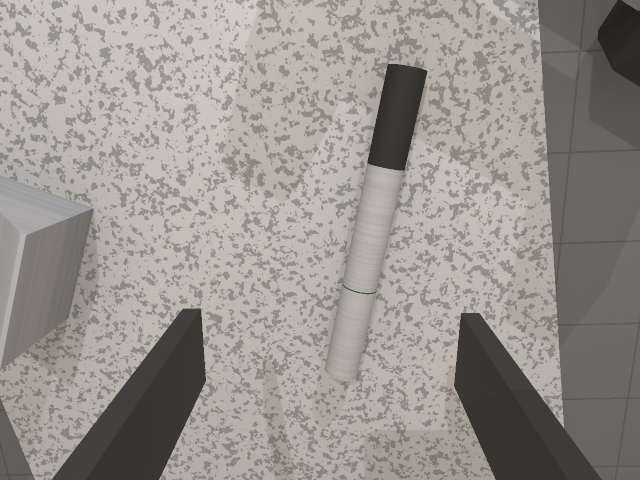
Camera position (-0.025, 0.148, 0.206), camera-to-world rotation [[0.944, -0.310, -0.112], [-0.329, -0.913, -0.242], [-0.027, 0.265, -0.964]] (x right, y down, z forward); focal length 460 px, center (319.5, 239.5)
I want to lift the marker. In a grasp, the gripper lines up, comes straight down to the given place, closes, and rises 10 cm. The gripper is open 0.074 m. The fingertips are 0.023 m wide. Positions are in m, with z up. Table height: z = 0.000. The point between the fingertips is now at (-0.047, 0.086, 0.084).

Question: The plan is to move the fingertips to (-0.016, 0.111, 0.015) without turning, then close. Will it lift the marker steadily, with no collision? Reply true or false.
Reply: false

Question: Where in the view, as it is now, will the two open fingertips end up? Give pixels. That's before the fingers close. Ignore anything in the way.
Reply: (293, 192) and (471, 194)
